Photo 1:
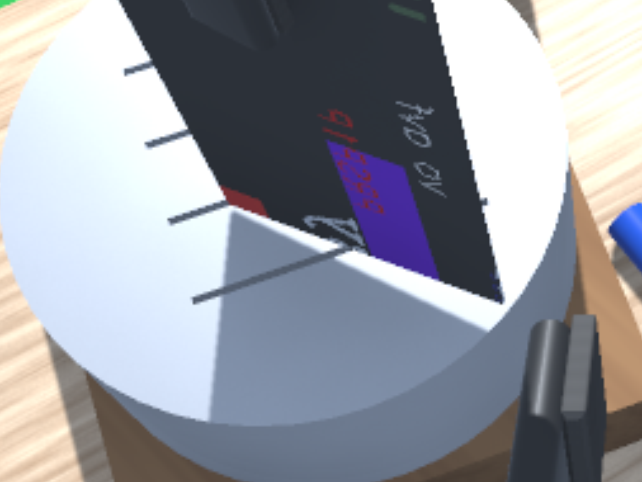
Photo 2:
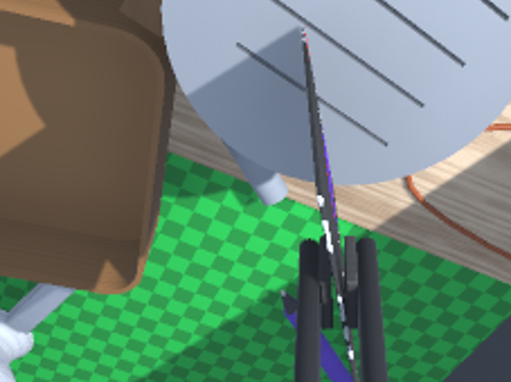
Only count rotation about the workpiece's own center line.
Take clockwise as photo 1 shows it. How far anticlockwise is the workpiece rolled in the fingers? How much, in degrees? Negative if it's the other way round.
7.3

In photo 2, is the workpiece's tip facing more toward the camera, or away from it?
away

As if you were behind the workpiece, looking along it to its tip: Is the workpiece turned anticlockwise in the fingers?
yes

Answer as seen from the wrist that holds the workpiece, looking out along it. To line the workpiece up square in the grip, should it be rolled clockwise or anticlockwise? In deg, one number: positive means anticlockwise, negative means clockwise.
-7.3

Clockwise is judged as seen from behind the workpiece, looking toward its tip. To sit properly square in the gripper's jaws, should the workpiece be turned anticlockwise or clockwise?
clockwise
